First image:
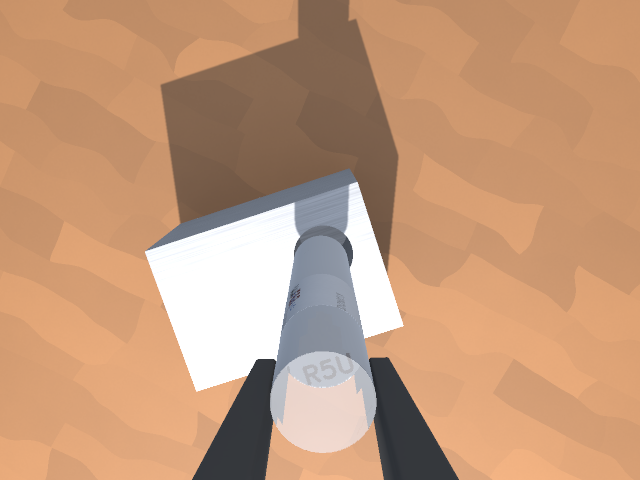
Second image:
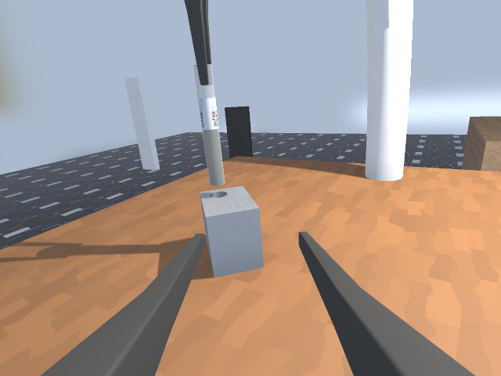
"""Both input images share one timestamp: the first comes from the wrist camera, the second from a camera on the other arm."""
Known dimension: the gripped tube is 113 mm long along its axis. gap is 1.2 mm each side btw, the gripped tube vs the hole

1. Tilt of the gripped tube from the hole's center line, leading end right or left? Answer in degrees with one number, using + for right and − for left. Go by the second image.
0
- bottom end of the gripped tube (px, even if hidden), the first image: x=320, y=261
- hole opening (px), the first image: x=323, y=254
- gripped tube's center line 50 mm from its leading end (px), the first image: x=321, y=302
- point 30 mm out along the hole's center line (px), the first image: x=324, y=274
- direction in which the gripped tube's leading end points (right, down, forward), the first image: [0.00, -0.16, 0.99]
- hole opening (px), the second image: x=218, y=194
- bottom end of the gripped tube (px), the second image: x=217, y=184
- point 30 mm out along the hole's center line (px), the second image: x=215, y=166
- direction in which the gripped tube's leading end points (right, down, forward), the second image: [0.08, 0.94, 0.32]
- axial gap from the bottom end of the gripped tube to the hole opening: 11.2 mm
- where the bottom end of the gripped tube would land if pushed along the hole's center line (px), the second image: x=218, y=194
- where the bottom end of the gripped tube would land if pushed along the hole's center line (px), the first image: x=320, y=254
